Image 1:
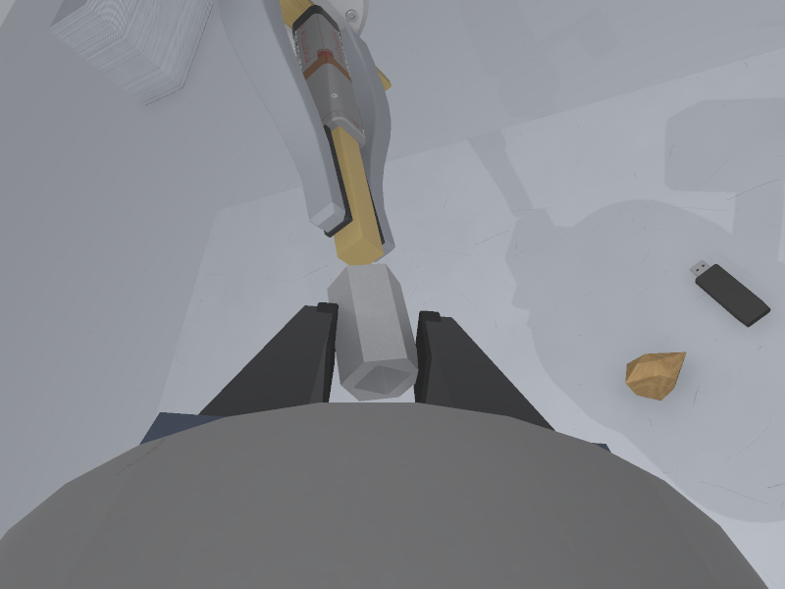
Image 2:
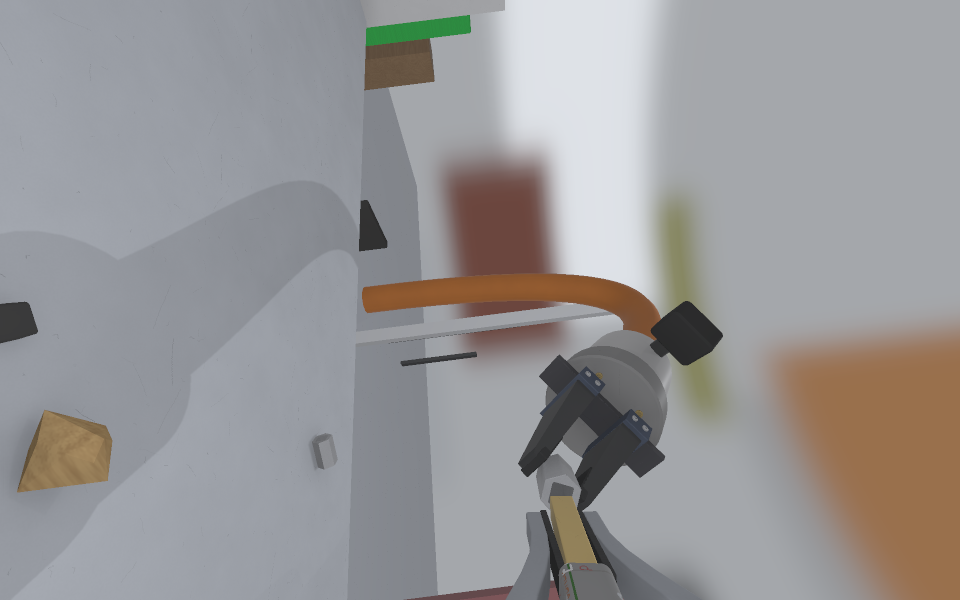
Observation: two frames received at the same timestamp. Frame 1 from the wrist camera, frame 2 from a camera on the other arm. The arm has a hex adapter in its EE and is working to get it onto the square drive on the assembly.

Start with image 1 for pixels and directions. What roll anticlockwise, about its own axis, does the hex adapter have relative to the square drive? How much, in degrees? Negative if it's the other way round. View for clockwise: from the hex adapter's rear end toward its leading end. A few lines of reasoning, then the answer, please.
Across its leading end, its midline runs from [336, 276] to [389, 294]
Matched to the square drive, that would run from [342, 271] to [384, 298]
So it's rolled about 15° anticlockwise
=> 15
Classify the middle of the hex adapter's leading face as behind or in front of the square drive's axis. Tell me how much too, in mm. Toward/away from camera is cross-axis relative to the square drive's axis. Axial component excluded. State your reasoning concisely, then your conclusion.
Image 1: leading end at [363, 285], square drive at [360, 255]
Image 2: leading end at [560, 495], square drive at [561, 507]
Let g be the gap along the axis, d the offset away from image 1's camera, and s the offset to the right in image 1
s ≈ -0.8 mm
In image 1 it looks 7.9 mm out along the axis: 0.73 g + 0.68 d = 7.9
In image 2 it looks 1.3 mm across the axis (right is positive): -0.95 d - 0.31 s = 1.3
Solving: g = 11.9 mm, d = -1.1 mm
=> in front, 1.1 mm
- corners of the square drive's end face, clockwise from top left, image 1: [336, 256], [362, 237], [385, 253], [359, 271]
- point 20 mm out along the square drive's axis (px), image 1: [372, 312]
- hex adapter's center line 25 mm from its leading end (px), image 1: [379, 367]
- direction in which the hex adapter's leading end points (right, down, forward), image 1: [-0.18, -0.76, 0.63]
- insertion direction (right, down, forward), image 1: [-0.18, -0.76, 0.63]
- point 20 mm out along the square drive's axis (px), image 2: [555, 487]
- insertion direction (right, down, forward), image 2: [-0.07, -0.06, -1.00]
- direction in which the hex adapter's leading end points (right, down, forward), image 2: [-0.07, -0.06, -1.00]
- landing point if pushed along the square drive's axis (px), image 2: [564, 507]
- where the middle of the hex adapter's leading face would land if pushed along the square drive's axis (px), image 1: [357, 253]
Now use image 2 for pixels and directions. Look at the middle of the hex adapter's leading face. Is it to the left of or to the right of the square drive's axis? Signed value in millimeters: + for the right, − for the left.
1.3
